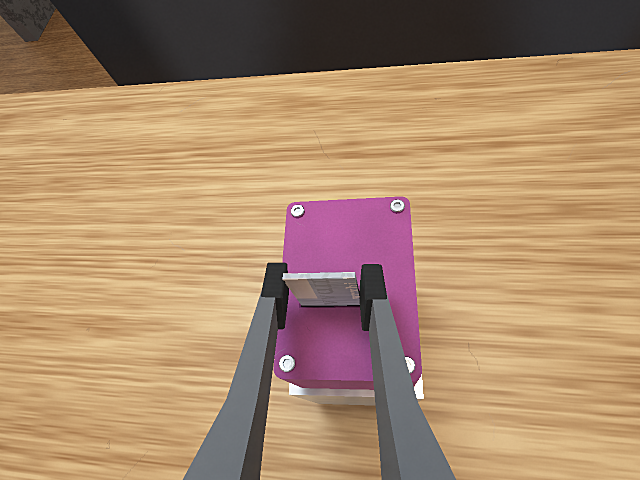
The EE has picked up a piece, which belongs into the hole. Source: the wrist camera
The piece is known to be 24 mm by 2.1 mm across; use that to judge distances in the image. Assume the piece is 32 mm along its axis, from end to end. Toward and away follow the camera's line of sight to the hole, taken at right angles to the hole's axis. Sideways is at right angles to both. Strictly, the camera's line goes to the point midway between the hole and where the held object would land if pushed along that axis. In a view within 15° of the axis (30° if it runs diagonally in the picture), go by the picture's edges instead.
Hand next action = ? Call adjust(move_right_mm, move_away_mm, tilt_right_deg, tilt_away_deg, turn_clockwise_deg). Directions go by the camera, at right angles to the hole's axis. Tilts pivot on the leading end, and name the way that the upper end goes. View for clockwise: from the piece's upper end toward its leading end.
adjust(-0.1, 0.2, 0, 0, 0)
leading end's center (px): (331, 302)
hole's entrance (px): (330, 302)
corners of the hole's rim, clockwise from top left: (300, 299), (361, 298), (362, 306), (300, 306)
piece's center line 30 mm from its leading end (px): (319, 277)
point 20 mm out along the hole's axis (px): (323, 287)
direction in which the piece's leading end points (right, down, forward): [0.16, 0.42, 0.89]
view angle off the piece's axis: 18°
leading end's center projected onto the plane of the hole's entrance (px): (331, 303)
